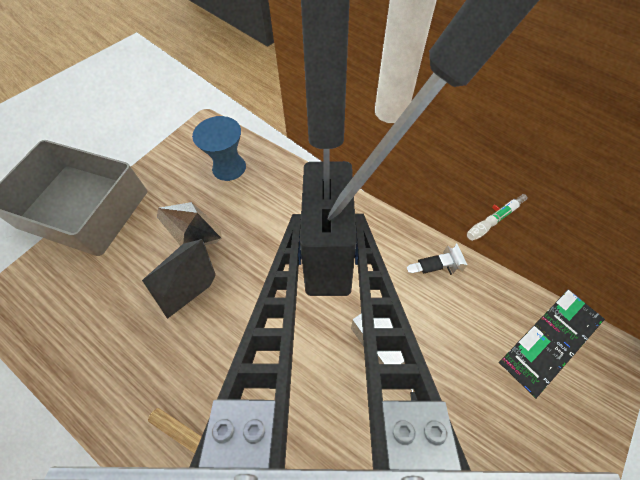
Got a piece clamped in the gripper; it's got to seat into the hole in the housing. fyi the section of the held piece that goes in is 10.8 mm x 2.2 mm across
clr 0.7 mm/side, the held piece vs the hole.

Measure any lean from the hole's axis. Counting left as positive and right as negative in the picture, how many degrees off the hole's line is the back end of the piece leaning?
-30°
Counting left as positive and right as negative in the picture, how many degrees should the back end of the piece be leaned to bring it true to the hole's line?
30°
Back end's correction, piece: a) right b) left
b
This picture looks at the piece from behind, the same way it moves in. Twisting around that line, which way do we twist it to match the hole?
Counterclockwise.
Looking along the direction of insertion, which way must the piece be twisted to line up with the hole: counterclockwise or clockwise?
counterclockwise
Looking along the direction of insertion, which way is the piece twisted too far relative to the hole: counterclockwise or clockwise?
clockwise
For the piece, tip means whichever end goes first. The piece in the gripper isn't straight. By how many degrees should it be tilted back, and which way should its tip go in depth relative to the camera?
5°, tip away from the camera
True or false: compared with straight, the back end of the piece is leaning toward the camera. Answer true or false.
false
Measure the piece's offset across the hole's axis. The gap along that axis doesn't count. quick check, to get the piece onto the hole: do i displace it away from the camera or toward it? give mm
toward the camera, 1.2 mm
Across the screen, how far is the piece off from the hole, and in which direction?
1.2 mm to the right
